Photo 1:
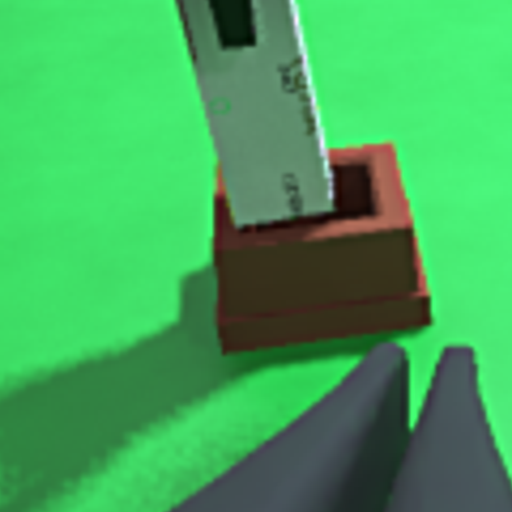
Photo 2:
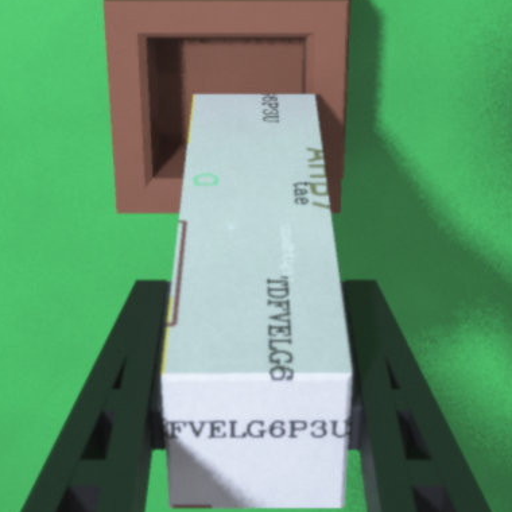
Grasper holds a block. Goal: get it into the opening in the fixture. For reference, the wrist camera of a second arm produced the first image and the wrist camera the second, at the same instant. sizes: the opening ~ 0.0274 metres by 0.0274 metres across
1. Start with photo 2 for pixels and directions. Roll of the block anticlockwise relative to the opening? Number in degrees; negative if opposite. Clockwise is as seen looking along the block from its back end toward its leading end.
0
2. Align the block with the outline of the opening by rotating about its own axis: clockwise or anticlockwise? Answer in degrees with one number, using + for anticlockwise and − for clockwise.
0
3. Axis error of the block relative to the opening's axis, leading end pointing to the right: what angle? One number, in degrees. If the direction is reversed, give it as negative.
0
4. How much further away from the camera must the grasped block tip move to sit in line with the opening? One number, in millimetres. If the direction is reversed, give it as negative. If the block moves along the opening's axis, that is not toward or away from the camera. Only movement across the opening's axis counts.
-5.1
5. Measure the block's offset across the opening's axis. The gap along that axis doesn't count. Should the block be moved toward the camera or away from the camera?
toward the camera
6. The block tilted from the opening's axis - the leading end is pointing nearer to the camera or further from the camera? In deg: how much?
3 degrees nearer
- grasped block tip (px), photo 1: [283, 196]
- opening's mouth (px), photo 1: [309, 191]
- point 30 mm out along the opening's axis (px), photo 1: [288, 64]
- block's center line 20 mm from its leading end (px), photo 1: [264, 113]
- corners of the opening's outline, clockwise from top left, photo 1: [245, 171], [366, 156], [376, 213], [245, 230]
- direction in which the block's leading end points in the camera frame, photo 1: [0.08, 0.82, 0.57]
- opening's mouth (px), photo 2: [227, 113]
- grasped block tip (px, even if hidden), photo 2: [254, 145]
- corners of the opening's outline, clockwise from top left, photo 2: [145, 40], [307, 40], [304, 182], [151, 182]
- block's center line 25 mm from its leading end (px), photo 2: [254, 228]
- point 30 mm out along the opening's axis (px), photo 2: [221, 201]
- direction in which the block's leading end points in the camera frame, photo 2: [-0.01, -0.43, 0.90]
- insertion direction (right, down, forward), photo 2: [0.00, -0.39, 0.92]
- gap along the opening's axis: 2.0 mm
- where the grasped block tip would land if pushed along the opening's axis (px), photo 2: [254, 140]
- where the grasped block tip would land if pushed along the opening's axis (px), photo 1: [285, 204]
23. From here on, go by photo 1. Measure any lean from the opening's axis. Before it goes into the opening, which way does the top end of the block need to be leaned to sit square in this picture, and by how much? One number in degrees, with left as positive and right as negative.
-3°
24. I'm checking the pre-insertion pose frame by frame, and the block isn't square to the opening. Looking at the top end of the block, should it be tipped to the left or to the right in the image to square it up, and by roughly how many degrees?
To the right, about 3°
